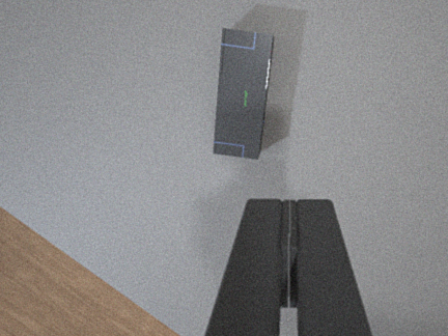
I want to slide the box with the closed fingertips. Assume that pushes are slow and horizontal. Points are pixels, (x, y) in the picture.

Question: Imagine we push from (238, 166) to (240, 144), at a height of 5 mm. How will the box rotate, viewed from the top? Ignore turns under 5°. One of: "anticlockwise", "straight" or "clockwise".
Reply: straight

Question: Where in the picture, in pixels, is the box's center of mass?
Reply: (243, 95)

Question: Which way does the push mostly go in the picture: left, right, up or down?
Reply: up
